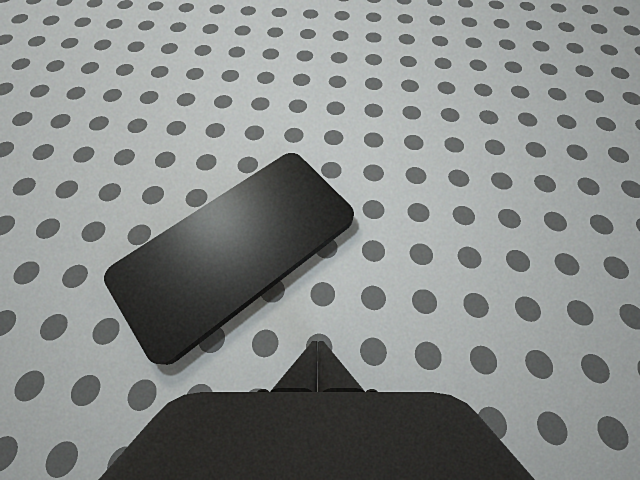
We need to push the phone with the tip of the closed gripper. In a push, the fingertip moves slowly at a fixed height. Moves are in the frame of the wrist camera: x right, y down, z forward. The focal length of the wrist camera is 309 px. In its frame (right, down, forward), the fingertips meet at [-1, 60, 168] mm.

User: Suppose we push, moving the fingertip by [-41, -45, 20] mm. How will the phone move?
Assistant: It slides along with almost no turn.
